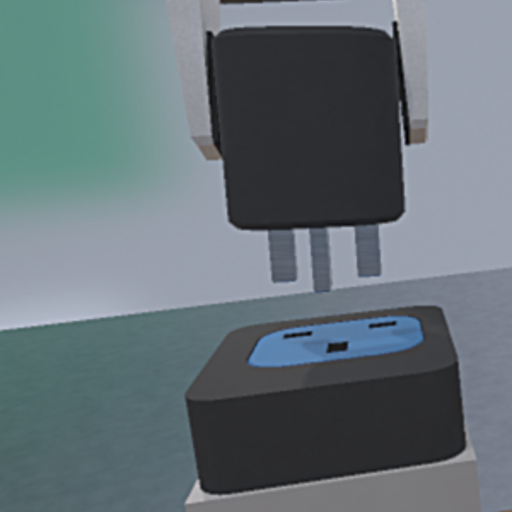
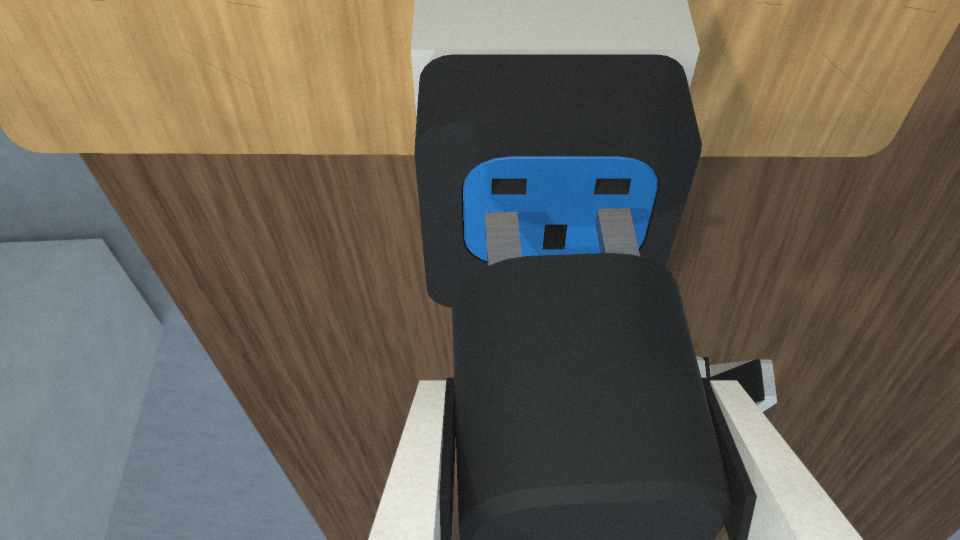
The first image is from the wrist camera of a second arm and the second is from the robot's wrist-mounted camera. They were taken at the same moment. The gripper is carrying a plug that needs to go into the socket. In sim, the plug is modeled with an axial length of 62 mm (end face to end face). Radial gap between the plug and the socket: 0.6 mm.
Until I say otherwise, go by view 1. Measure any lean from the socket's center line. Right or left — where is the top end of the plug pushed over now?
It is pushed over to the right.

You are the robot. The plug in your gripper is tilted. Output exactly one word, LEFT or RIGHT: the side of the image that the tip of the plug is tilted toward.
LEFT

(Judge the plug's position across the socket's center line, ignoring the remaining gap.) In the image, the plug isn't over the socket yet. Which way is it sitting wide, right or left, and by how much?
Left, 2 mm

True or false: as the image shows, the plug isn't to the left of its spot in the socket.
False

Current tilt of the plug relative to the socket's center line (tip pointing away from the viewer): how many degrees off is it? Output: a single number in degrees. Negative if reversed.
-1

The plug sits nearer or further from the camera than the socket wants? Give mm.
Further, 6 mm.

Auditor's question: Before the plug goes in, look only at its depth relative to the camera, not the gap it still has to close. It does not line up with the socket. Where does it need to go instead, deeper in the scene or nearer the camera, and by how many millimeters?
Nearer the camera, 6 mm

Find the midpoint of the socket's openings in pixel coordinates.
[339, 339]

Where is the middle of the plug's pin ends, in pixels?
[325, 284]

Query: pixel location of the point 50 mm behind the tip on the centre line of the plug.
[310, 86]

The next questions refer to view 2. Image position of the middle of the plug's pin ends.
[553, 246]

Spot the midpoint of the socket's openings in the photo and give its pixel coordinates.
[557, 215]

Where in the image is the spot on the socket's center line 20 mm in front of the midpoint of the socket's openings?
[562, 289]

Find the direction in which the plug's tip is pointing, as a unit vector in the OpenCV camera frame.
[-0.05, -0.78, 0.62]

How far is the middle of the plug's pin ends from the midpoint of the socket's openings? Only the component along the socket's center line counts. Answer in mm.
13 mm

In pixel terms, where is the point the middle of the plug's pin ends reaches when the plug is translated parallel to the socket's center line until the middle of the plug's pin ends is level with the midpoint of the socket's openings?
[549, 198]

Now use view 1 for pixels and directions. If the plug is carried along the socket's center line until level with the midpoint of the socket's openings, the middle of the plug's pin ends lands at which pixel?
[331, 334]
